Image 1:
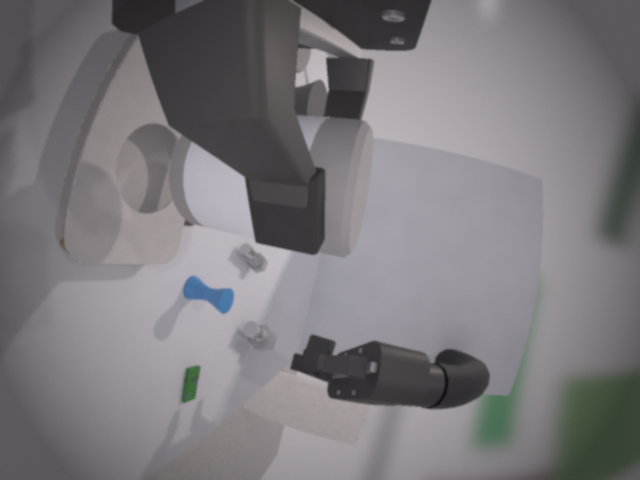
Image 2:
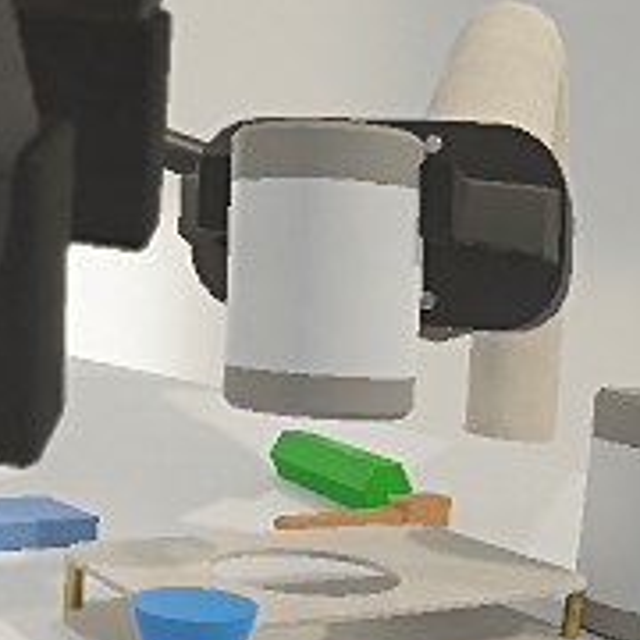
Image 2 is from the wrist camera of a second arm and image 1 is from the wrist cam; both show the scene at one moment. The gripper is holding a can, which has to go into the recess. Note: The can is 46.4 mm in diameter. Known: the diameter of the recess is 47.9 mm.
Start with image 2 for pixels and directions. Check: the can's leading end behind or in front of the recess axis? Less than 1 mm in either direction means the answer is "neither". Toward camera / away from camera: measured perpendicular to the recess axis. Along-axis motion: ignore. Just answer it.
neither

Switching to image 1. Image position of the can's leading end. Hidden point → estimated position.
x=206, y=171

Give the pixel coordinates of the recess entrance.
x=153, y=168

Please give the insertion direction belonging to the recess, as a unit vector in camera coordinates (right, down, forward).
[-0.95, -0.19, 0.23]

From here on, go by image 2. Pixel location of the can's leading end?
x=317, y=410

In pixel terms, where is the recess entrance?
x=305, y=570

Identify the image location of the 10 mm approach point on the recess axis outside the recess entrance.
x=308, y=530

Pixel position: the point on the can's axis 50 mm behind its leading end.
x=327, y=201

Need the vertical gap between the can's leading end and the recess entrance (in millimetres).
40 mm

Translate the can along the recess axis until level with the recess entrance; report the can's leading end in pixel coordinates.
x=304, y=570

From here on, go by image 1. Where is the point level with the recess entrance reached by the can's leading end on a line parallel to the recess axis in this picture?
x=153, y=168
